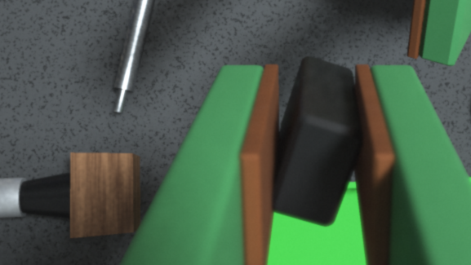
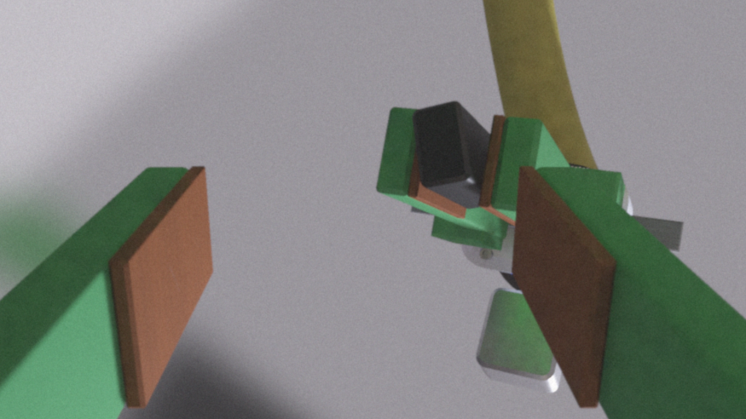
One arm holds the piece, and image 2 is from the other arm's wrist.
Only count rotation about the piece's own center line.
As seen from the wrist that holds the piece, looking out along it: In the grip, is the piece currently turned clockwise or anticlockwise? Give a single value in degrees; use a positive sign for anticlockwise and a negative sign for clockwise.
-18

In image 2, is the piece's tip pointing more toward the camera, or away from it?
Toward

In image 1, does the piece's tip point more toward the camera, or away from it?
Away

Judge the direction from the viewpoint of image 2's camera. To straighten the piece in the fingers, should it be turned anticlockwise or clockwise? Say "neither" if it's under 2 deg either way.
Clockwise
